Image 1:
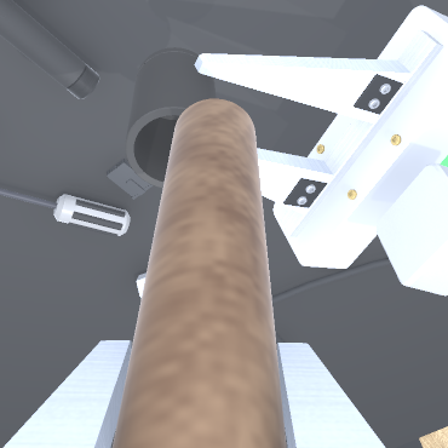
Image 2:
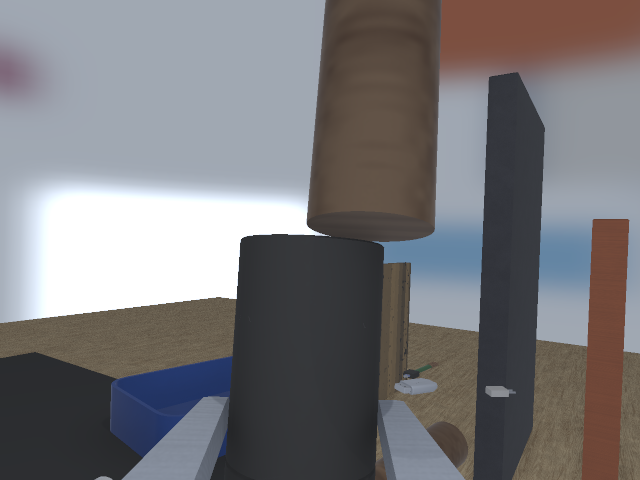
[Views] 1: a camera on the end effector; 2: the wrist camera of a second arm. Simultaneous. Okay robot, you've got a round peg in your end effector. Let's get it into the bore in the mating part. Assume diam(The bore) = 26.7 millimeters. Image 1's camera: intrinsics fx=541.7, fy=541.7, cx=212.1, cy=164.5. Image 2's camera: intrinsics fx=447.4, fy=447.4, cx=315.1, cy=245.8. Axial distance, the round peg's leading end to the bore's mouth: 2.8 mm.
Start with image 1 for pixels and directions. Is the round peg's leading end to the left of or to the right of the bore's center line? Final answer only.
Right

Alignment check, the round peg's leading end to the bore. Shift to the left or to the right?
Left

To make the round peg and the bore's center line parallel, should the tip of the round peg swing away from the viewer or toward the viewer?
Toward

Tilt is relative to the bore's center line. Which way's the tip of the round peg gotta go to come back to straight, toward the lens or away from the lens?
Toward

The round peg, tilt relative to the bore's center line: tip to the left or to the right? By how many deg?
Right, 4°

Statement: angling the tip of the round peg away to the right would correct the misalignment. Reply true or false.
false

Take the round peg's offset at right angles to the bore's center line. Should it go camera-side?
No.

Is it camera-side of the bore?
Yes.

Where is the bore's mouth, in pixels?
(174, 150)

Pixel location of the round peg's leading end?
(214, 136)

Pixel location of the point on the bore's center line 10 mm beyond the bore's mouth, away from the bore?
(173, 167)

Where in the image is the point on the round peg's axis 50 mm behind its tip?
(210, 229)

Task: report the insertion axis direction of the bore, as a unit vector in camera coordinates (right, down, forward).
[-0.05, -0.55, 0.83]

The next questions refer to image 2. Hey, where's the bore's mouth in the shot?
(312, 243)

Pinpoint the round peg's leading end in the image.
(369, 228)

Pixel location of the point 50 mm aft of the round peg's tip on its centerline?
(381, 15)

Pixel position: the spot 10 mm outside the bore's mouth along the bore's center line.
(314, 199)

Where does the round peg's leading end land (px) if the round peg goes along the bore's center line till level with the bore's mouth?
(368, 241)

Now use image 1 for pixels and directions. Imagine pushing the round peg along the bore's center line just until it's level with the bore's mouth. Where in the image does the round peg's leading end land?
(214, 132)
